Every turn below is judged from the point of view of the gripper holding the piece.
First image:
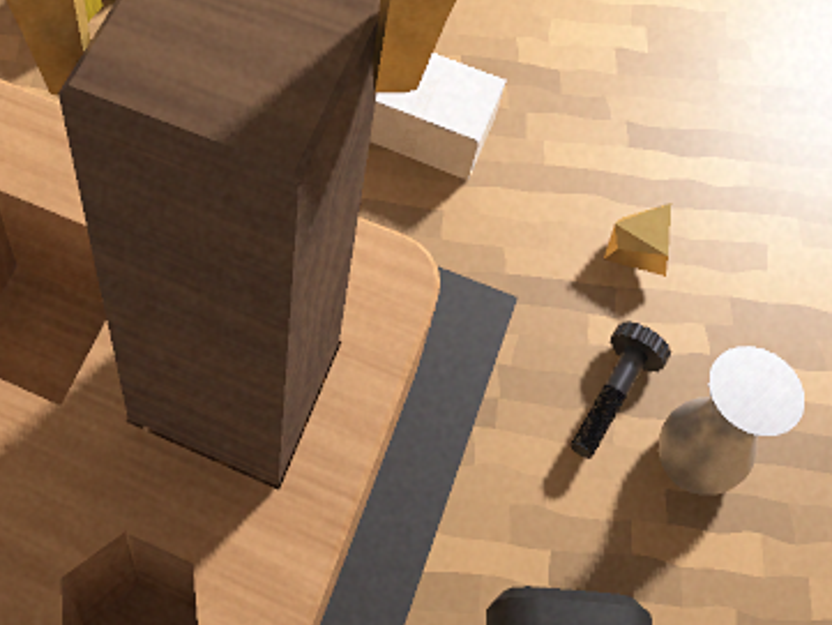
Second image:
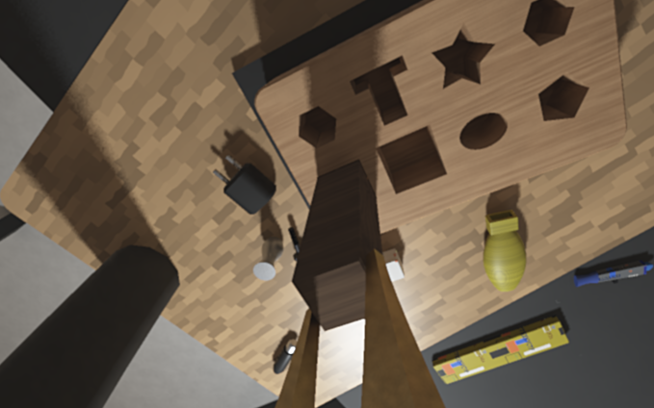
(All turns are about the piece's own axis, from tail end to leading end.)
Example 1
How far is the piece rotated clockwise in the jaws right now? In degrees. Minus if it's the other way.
25
